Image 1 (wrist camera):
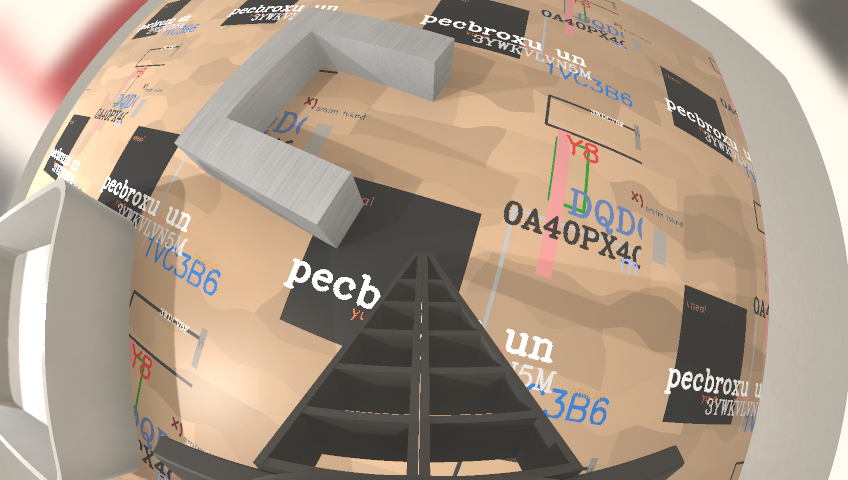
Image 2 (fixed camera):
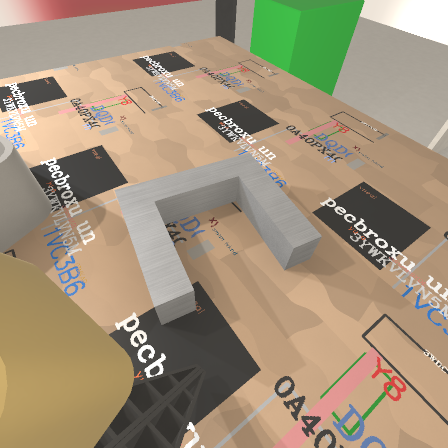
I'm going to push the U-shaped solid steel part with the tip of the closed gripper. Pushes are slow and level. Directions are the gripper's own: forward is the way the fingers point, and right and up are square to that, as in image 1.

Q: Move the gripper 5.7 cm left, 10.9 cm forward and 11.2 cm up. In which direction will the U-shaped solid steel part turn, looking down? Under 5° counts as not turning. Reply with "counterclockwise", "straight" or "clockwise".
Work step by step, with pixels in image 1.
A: The push goes from (422, 263) to (345, 39).
In image 1, it goes mostly up.
The center of mass is at (300, 94). Projected to the push's height, it's at (303, 101).
The push's line passes right of the center of mass.
Pushing up, right of the center of mass, turns it counterclockwise.
Answer: counterclockwise

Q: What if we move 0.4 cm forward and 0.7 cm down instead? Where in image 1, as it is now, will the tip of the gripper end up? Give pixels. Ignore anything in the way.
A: (422, 271)
